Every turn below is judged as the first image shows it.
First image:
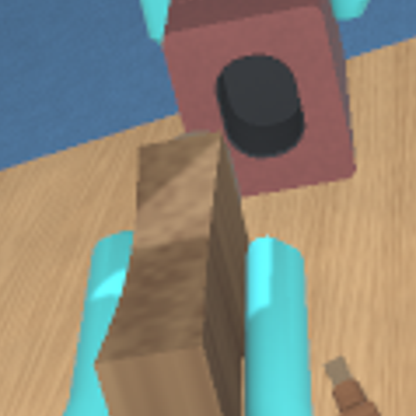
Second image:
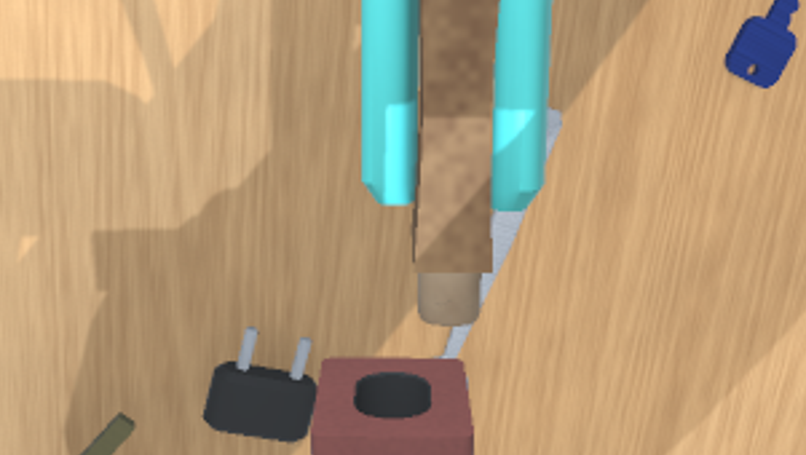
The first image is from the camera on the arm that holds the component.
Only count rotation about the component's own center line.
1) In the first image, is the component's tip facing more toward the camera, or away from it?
away

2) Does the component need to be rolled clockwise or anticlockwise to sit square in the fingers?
clockwise

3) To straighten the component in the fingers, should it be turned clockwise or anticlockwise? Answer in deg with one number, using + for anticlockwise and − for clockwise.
-15.7
